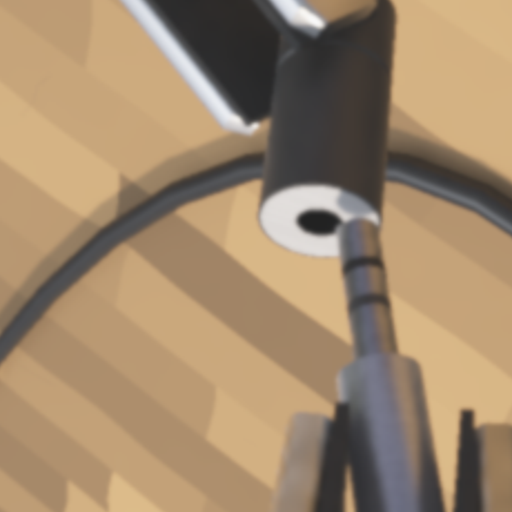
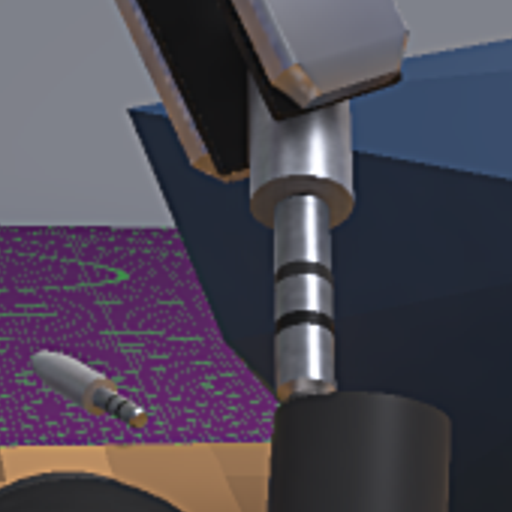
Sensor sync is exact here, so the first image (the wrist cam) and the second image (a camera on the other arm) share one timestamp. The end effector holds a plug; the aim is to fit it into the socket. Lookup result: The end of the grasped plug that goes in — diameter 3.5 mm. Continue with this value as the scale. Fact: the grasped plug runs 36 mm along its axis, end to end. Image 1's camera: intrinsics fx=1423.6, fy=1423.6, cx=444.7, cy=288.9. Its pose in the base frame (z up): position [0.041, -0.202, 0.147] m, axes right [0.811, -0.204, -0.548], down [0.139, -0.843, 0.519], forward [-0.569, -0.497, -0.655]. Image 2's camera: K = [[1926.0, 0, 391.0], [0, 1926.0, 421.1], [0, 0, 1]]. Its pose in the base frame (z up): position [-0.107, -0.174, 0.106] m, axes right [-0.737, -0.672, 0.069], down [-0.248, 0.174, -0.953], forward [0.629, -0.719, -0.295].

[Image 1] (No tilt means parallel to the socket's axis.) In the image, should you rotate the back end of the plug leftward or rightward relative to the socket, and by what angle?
Leftward, 11°

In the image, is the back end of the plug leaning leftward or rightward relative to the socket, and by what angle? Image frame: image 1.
Rightward, 11°
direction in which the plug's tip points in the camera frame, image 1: [-0.16, -0.83, 0.54]

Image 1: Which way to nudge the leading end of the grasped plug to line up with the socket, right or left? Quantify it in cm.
left, 0.3 cm

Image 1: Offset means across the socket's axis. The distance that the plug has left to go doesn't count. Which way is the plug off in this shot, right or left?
It's off to the right.
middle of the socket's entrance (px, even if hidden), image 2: (362, 421)
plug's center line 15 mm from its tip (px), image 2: (301, 191)
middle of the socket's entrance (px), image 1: (319, 222)
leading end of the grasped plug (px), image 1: (356, 225)
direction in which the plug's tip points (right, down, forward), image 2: [0.04, 0.88, -0.47]
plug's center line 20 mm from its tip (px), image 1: (390, 446)
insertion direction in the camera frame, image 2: [-0.05, 0.95, -0.32]
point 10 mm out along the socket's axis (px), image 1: (309, 324)
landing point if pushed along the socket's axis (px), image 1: (358, 208)
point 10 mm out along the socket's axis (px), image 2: (370, 262)

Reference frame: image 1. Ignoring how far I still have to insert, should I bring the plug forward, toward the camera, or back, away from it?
I should bring it back.
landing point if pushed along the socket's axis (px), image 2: (304, 428)
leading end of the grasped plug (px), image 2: (306, 400)

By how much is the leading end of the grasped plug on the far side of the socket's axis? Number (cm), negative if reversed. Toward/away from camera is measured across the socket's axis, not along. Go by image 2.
0.2

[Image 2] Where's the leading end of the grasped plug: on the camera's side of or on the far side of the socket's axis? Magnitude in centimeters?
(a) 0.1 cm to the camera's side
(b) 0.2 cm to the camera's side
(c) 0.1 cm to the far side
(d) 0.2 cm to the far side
d

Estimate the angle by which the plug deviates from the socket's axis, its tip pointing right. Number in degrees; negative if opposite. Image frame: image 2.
4

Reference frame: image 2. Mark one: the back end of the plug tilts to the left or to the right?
left

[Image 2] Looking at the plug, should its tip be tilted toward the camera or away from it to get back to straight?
away
